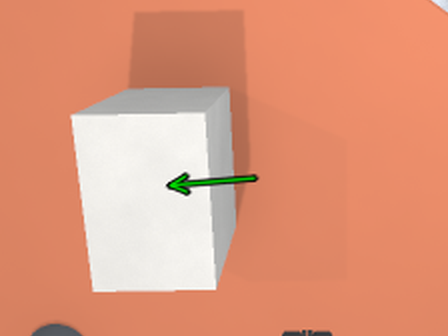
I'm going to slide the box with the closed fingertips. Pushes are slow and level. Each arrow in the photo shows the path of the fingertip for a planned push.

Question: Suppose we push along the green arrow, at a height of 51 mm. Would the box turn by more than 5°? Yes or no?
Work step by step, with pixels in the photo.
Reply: The push goes from (254, 178) to (170, 185).
In the photo, it goes mostly left.
The center of mass is at (167, 179). Projected to the push's height, it's at (163, 184).
The push's line passes through the center of mass.
Pushing left, through the center of mass, slides it with almost no turn.
Answer: No
